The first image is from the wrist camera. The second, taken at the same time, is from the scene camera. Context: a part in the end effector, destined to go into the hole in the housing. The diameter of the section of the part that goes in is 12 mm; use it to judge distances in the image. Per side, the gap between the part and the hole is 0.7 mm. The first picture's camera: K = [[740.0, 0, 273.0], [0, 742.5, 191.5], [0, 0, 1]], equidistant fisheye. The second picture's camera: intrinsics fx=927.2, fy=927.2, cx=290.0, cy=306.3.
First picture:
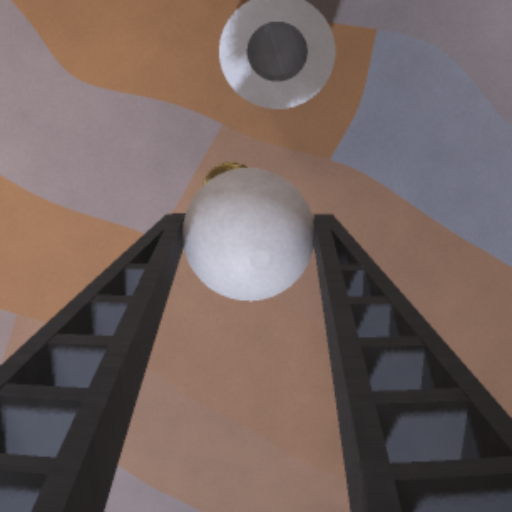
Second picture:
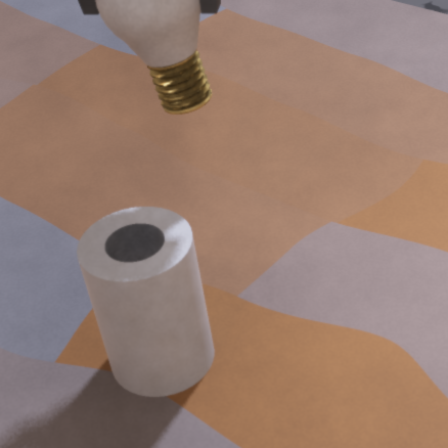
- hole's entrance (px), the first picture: (277, 51)
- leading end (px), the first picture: (230, 188)
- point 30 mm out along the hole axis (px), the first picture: (278, 64)
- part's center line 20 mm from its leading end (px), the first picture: (243, 222)
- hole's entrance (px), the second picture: (134, 242)
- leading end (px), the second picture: (188, 101)
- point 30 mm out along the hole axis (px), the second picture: (106, 127)
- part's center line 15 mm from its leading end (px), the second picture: (166, 40)
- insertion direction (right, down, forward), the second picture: [0.07, 0.72, 0.69]
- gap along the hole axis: 19.9 mm
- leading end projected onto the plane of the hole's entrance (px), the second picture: (200, 173)
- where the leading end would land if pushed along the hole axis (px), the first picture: (234, 166)

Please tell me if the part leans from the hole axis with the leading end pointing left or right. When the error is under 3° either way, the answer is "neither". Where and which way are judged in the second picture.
right

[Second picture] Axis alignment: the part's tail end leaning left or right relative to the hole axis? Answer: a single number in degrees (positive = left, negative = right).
9

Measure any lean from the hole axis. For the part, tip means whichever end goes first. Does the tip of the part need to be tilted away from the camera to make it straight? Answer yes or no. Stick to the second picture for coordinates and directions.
yes

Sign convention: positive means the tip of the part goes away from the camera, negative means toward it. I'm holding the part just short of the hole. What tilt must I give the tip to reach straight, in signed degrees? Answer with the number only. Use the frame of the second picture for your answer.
6

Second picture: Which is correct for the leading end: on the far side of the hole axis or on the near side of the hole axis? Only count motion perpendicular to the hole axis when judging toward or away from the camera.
far side

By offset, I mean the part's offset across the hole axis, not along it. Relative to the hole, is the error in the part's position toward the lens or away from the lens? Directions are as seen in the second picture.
Away from the lens

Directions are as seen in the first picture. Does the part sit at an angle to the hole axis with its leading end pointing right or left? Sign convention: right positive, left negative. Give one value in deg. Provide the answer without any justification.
-10
